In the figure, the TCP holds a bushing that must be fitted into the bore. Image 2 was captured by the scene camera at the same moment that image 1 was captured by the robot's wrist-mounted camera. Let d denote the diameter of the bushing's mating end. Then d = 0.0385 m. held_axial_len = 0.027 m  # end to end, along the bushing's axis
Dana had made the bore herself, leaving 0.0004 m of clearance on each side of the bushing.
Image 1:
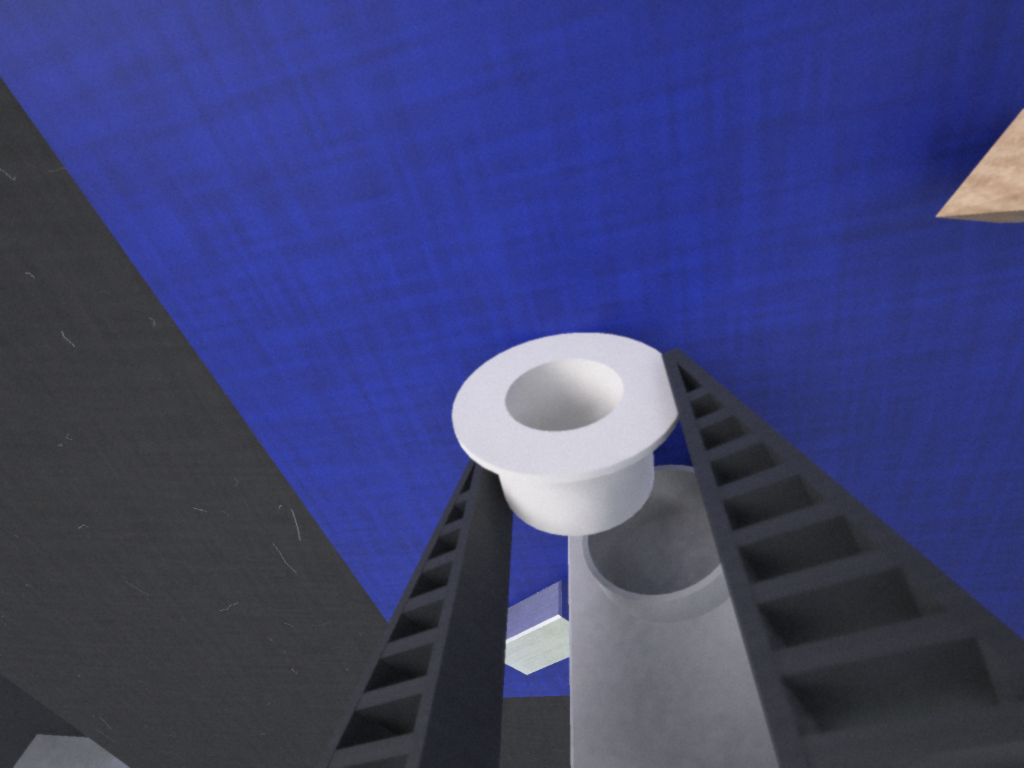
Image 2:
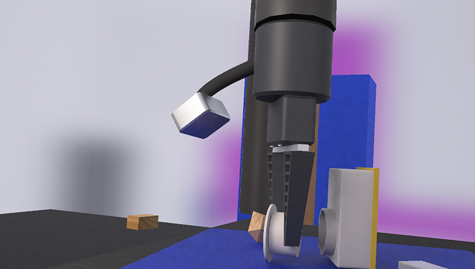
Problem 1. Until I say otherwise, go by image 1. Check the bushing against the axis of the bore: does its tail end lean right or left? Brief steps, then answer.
Leading end at [576, 474]
20 mm back along its center line: [566, 414]
If it were straight, that would be at [543, 418]
The difference has a component of 22.6 px right
At about 4.24 px/mm, that's 22.6 / 4.24 = 5.3 mm
Its tail end leans asin(5.3 / 20) = 15° that way, so its leading end points left
=> Right
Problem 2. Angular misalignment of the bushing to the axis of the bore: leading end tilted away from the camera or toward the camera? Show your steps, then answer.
If it were straight, the bushing would be seen about 48° from end-on
It's seen about 44° from end-on
Its tail end leans 48 - 44 = 4° toward the camera, so its leading end points away from the camera
=> Away
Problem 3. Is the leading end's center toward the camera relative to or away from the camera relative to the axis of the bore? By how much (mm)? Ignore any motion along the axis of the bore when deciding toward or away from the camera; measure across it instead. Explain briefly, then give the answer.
Image 1: leading end at [576, 474], bore at [656, 526]
Image 2: leading end at [298, 235], bore at [322, 231]
Let g be the gap along the axis, d the offset away from image 1's camera, and s the offset to the right in image 1
s ≈ -11.6 mm
In image 1 it looks 19.5 mm out along the axis: 0.64 g + 0.77 d + 0.05 s = 19.5
In image 2 it looks 20.5 mm out along the axis: 0.98 g - 0.03 d + 0.17 s = 20.5
Solving: g = 23.1 mm, d = 6.8 mm
=> Away, 6.8 mm
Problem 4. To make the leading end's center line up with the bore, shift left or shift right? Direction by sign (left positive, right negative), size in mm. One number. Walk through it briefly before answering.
Leading end at [576, 474], bore at [656, 526]
Gap along the axis ≈ 23.0 mm
Pushed straight in, it lands at [608, 528]
Its miss has a component of 42.7 px left
Scale that way ≈ 3.68 px/mm
Offset = 42.7 / 3.68 = 11.6 mm
=> -11.6
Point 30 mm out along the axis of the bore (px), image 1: [616, 449]
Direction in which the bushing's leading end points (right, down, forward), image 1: [0.19, 0.80, 0.57]
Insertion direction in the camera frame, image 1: [0.45, 0.74, 0.49]
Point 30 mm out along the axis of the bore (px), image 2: [289, 229]
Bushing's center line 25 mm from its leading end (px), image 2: [271, 232]
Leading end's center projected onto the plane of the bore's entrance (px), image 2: [324, 236]
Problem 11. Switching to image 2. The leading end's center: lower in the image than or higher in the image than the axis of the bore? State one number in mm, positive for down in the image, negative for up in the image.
5.0
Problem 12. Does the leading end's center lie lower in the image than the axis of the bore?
Yes
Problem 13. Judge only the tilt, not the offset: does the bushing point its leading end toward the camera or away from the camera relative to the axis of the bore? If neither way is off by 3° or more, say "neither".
Toward
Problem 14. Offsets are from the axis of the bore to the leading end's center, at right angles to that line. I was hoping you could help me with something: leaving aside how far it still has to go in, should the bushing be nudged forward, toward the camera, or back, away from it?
back
